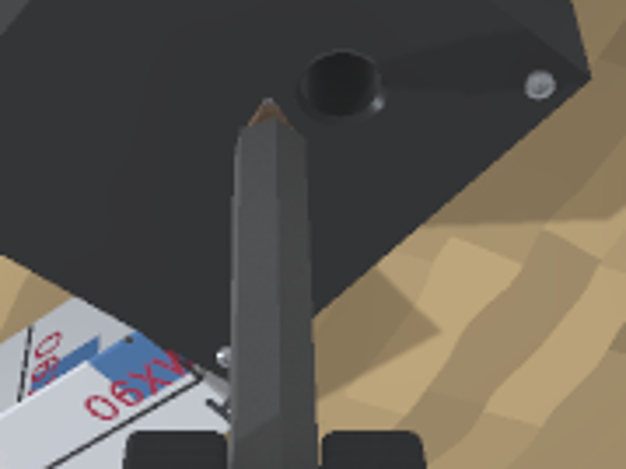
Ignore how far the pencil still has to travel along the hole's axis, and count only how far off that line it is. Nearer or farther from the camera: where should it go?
farther
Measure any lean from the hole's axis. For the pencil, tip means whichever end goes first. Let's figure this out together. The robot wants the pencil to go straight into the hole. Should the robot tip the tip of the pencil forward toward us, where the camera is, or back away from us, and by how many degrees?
Forward toward us, 4.5 degrees.
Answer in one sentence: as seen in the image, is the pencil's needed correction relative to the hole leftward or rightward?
Its needed correction is rightward.
